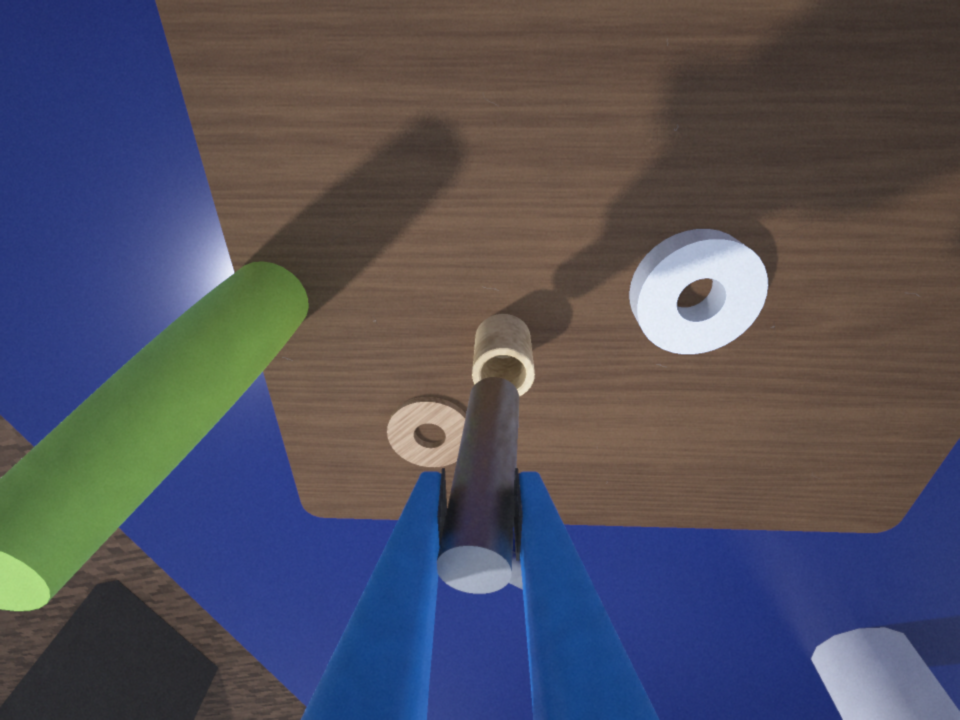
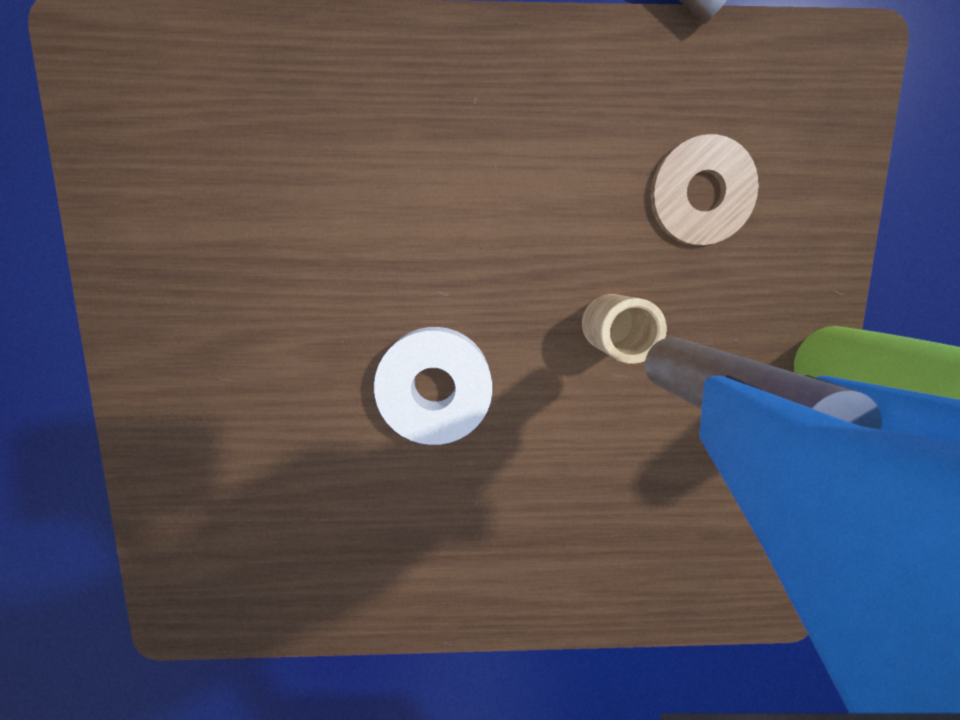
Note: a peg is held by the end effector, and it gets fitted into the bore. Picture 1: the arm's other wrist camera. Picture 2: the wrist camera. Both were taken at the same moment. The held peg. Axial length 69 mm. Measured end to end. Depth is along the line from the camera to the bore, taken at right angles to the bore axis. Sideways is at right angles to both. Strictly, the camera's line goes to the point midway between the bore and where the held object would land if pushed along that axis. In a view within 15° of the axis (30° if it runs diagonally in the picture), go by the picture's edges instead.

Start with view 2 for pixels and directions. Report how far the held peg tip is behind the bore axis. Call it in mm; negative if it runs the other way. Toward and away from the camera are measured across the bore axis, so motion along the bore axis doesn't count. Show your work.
View 2: tip at [669, 362], bore at [634, 331]
View 1: tip at [494, 397], bore at [503, 375]
Let g be the gap along the axis, d the offset away from view 2's camera, and s the offset downward in view 2
s ≈ 5.3 mm
In view 2 it looks 14.9 mm out along the axis: 0.37 g + 0.93 d - 0.03 s = 14.9
In view 1 it looks 8.0 mm out along the axis: 0.55 g - 0.35 d - 0.76 s = 8.0
Solving: g = 25.7 mm, d = 6.0 mm
So: 6.0

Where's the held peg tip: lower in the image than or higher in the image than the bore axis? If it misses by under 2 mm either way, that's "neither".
lower

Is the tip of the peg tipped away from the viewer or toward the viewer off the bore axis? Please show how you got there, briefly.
Tip at [669, 362]
20 mm back along its center line: [702, 376]
If it were straight, that would be at [698, 376]
The difference has a component of 3.8 px away from the viewer
At about 3.12 px/mm, that's 3.8 / 3.12 = 1.2 mm
Its tail end leans asin(1.2 / 20) = 3° that way, so its tip points toward the viewer
So: toward

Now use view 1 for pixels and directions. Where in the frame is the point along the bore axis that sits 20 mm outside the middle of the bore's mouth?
[503, 404]

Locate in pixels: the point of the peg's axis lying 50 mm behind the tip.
[481, 506]

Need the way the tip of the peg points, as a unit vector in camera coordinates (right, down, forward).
[0.10, -0.52, 0.85]

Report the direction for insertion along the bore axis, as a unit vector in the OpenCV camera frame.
[0.03, -0.52, 0.85]

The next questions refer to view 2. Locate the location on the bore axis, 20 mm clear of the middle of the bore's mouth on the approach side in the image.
[654, 339]

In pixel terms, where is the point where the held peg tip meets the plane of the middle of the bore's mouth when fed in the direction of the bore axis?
[641, 349]

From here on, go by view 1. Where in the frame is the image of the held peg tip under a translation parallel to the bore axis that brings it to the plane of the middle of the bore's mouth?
[495, 360]

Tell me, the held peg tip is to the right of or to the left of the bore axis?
left
